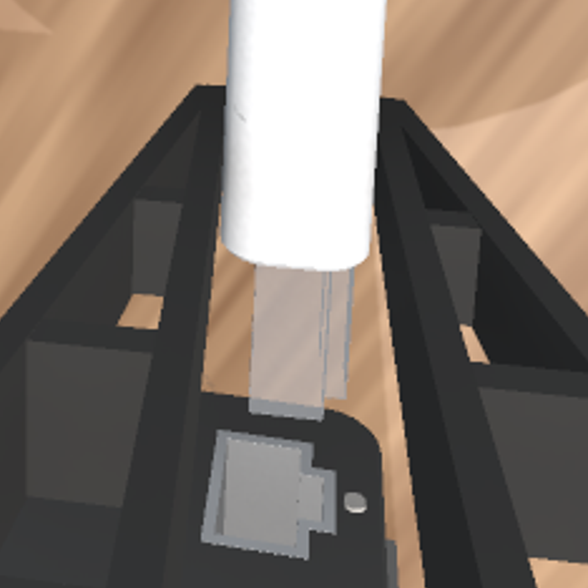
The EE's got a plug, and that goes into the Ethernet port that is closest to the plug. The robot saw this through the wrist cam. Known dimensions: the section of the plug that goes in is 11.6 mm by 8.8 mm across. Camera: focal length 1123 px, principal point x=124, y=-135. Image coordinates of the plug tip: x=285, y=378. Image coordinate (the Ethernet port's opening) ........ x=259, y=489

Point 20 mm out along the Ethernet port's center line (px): x=269, y=293
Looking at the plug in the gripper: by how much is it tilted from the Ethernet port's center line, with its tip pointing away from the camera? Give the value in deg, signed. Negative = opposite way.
-1
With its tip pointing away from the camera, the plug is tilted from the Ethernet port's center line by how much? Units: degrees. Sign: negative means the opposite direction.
-1
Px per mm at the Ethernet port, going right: 11.0
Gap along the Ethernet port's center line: 8.2 mm
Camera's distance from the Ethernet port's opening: 11.9 cm
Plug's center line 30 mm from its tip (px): x=302, y=77
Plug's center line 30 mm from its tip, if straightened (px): x=301, y=79
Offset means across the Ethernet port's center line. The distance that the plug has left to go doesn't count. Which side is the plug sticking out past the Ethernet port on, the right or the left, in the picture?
right
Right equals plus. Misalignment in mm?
1.8 mm
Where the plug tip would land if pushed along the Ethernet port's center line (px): x=281, y=454
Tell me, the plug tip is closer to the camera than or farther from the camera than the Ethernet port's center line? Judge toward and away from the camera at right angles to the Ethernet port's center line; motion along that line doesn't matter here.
Farther
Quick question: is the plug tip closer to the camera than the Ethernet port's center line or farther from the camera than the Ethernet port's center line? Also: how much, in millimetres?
Farther, 5.0 mm
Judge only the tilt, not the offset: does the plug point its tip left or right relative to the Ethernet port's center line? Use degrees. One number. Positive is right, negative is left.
0
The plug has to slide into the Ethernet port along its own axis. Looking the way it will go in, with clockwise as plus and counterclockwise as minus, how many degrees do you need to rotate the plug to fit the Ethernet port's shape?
+3°
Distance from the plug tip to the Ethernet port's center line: 5.4 mm
